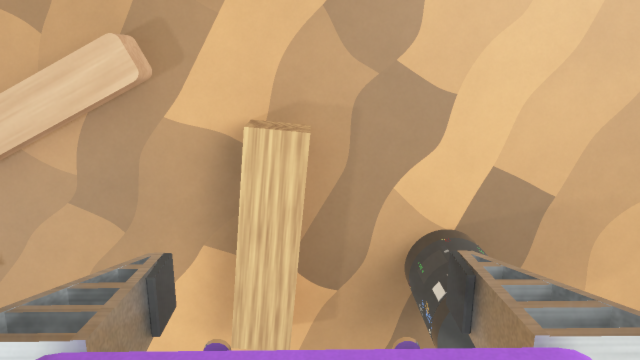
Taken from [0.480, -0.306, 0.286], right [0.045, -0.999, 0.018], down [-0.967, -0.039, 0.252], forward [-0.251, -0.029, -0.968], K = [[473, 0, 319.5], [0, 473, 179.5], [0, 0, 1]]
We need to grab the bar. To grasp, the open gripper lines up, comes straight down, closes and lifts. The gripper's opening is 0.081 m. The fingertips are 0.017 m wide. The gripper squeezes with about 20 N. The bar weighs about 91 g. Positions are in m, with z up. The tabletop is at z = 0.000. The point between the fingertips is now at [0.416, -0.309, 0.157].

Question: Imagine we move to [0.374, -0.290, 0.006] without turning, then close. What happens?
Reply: It's held firmly, and lifts cleanly.

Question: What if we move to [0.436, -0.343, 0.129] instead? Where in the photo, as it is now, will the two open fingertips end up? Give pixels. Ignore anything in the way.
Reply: [295, 193] and [527, 192]

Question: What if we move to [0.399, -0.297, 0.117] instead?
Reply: [174, 270] and [383, 269]

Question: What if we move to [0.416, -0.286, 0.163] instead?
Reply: [87, 287] and [373, 284]

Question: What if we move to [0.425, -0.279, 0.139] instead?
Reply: [97, 228] and [345, 226]
